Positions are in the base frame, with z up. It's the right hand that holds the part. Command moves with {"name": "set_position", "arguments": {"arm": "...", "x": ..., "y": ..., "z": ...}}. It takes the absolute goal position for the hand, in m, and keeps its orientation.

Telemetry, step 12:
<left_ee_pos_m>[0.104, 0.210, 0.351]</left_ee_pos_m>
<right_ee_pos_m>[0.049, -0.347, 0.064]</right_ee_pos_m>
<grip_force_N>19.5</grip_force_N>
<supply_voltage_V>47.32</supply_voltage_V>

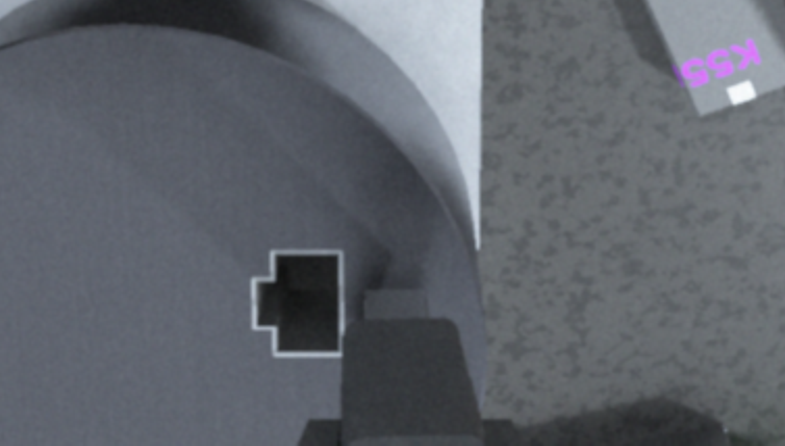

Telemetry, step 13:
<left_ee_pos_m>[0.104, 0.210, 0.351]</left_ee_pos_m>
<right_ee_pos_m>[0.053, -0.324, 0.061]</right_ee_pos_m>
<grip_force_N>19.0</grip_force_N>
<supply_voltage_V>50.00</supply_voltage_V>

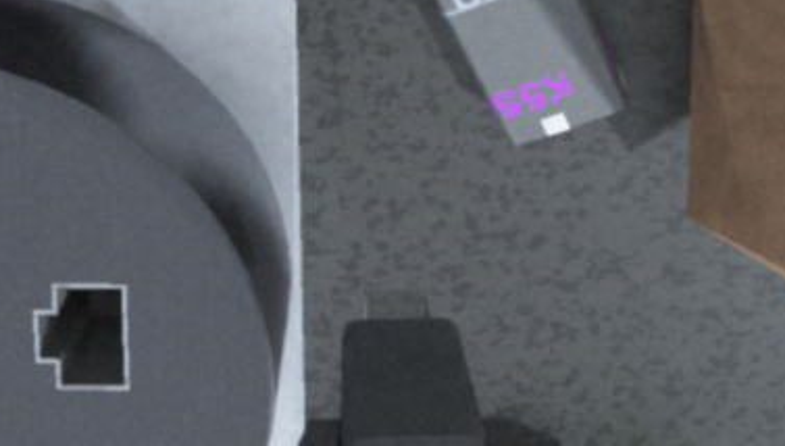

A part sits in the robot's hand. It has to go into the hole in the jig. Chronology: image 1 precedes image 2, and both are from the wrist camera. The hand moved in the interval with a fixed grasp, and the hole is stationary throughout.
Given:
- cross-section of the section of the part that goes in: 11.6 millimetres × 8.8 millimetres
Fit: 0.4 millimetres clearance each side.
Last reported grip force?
19.0 N
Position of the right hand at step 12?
[0.049, -0.347, 0.064]
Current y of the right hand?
-0.324
